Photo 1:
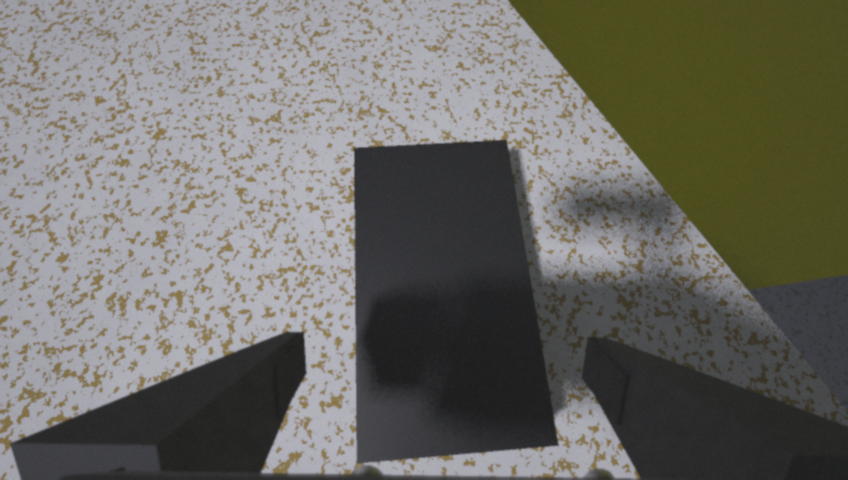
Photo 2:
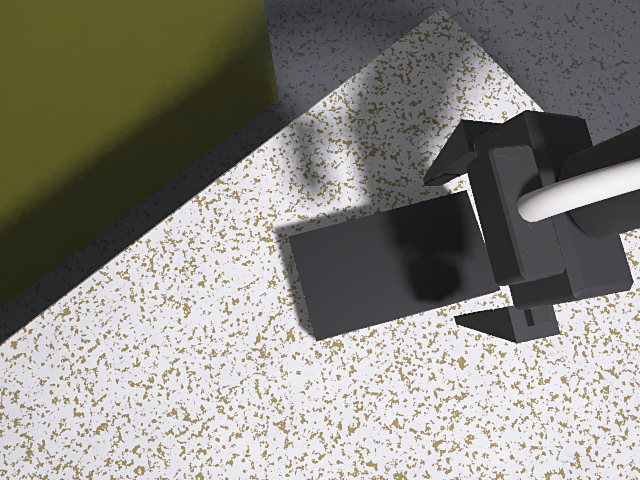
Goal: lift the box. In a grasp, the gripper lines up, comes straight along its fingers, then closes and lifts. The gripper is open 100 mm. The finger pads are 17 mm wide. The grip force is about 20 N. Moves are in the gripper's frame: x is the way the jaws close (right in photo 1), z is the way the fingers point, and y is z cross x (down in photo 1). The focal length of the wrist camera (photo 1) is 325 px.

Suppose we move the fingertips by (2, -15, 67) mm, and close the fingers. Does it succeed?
Yes

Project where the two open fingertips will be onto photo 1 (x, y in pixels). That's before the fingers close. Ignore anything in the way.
(350, 259) and (532, 263)

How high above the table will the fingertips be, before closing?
13 mm

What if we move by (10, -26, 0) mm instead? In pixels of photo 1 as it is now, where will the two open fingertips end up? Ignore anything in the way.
(329, 283) and (621, 289)

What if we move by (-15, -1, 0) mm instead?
(262, 349) and (541, 354)

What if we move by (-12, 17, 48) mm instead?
(316, 329) and (511, 333)

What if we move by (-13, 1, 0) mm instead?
(270, 355) and (548, 360)

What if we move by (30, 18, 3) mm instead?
(390, 391) and (652, 396)

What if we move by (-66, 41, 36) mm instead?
(200, 385) and (404, 388)

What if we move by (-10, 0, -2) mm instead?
(273, 355) and (557, 360)
